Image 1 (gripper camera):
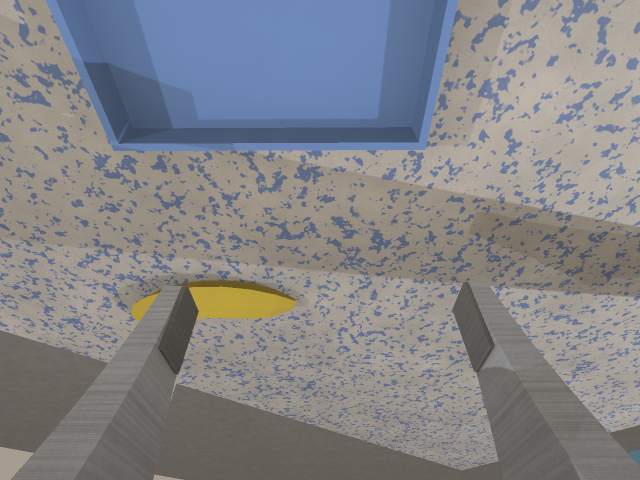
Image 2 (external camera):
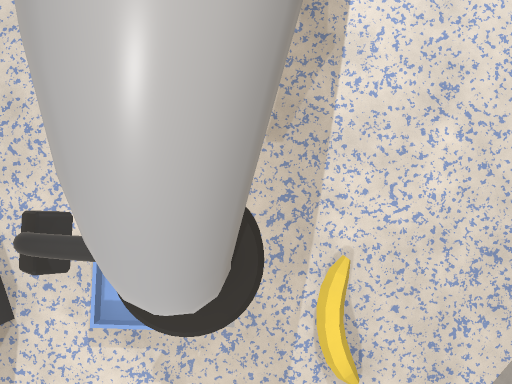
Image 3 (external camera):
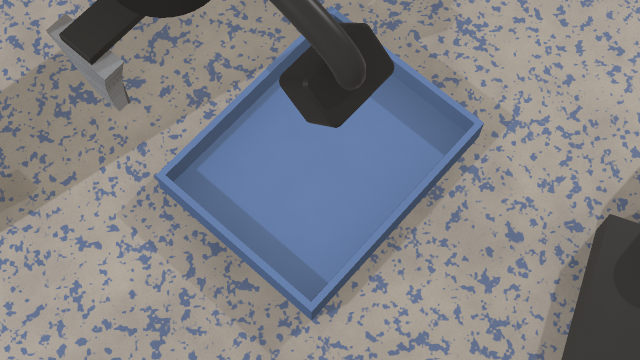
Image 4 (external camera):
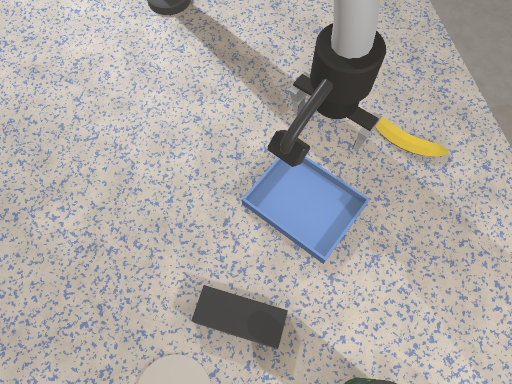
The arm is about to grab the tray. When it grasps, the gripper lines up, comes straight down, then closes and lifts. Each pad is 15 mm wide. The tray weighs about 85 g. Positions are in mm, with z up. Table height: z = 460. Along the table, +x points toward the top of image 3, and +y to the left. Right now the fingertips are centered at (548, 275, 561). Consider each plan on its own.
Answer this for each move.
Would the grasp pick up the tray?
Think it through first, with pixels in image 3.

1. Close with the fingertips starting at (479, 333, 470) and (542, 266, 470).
Open fingertips: (97, 216) and (215, 118)
Their height above the table: 10 mm
Way in: a finger hits the tray at (218, 115).
Answer: No

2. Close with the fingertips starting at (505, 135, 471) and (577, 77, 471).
Open fingertips: (432, 175) and (520, 70)
Their height above the table: 11 mm
Way in: a finger hits the tray at (438, 173).
Answer: No

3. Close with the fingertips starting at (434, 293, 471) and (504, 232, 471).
Open fingertips: (160, 289) and (268, 176)
Their height above the table: 11 mm
Way in: clear.
The fingers overlap it by 9 mm from their tips.
Width at the pads: 3 mm
Once gripped, the pads press on it head-on.
Weight: about 85 g
Center of mass: (321, 158), 77 mm horizontally from the middle of where it's gripped
The pads can hold that.
Answer: Yes

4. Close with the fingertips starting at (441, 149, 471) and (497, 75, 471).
Open fingertips: (413, 278) and (533, 188)
Their height above the table: 11 mm
Way in: clear.
Between the pads: nothing. They close 22 mm to the side of it.
Answer: No

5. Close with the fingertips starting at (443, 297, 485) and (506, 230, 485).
Open fingertips: (150, 268) and (271, 164)
Their height above the table: 25 mm
Way in: clear.
Between the pads: nothing. They close 4 mm short of it.
Answer: No
